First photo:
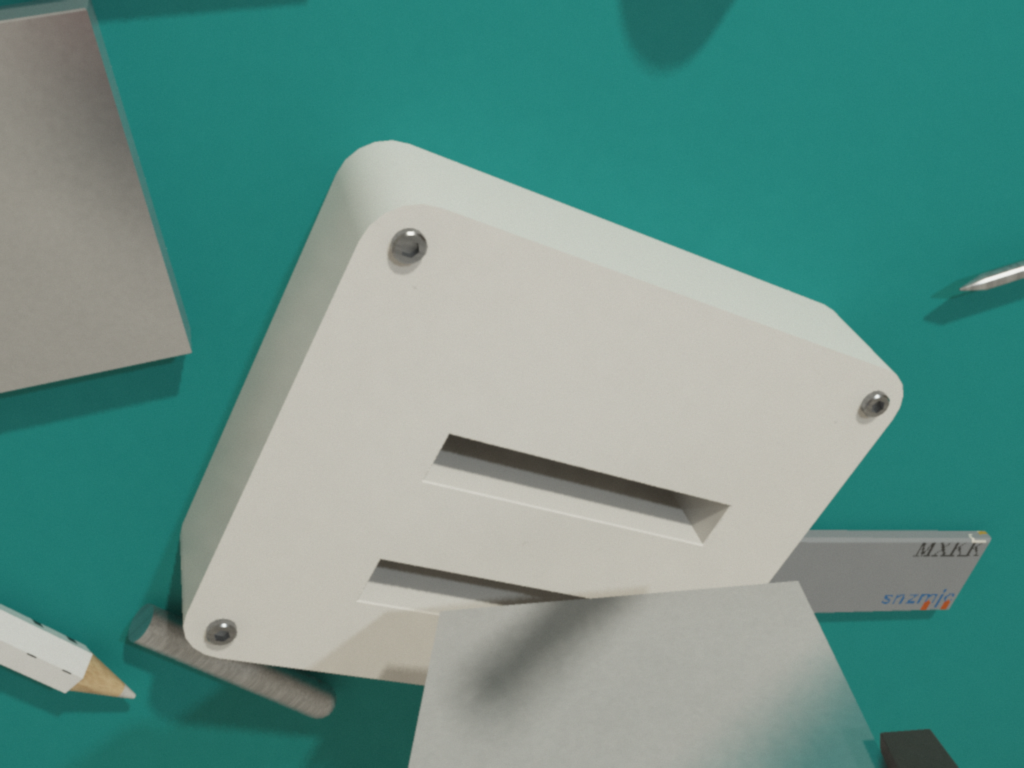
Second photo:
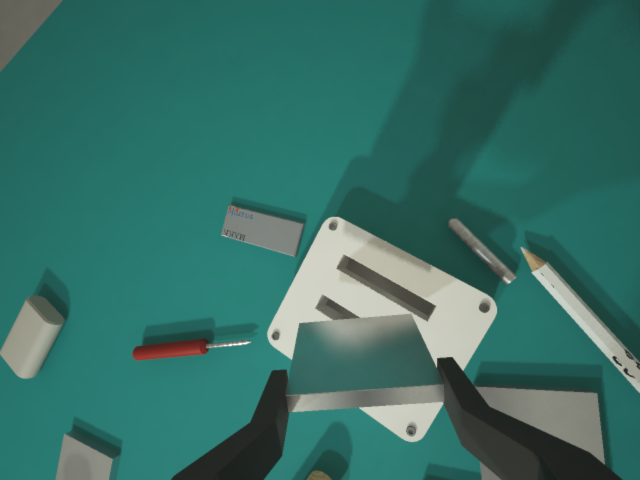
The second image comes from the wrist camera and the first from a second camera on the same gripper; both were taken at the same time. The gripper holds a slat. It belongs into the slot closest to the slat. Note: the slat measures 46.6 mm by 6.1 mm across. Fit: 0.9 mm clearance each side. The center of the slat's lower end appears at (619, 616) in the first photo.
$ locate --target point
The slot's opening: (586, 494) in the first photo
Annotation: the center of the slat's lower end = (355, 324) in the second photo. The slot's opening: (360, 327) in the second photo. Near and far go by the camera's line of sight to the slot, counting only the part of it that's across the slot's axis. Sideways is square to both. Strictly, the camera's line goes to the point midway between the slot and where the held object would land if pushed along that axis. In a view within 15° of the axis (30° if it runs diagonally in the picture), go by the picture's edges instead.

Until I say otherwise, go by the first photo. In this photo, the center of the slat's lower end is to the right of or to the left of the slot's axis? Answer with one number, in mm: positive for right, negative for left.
-3.3
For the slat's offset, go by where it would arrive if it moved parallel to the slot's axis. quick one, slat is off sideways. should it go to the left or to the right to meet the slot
to the right
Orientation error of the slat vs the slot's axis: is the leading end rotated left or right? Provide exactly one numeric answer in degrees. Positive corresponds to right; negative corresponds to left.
8
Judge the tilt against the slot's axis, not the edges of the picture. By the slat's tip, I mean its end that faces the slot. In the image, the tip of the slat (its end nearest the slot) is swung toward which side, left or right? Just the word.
right
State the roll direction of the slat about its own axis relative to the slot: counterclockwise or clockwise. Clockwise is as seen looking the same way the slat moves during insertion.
Counterclockwise
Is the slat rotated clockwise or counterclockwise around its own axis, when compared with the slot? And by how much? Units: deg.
32° counterclockwise
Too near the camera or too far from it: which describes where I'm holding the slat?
Too far from it.
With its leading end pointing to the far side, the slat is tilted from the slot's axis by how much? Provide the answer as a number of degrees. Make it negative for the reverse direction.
24
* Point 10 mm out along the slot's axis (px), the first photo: (610, 541)
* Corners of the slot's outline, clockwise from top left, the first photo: (449, 434), (730, 506), (703, 545), (424, 481)
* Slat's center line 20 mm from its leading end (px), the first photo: (629, 702)
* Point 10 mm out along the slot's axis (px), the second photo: (355, 331)
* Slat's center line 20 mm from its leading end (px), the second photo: (358, 351)
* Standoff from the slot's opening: 19.2 mm
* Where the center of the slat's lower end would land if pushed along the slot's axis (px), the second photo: (364, 318)
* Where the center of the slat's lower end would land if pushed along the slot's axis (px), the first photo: (573, 520)
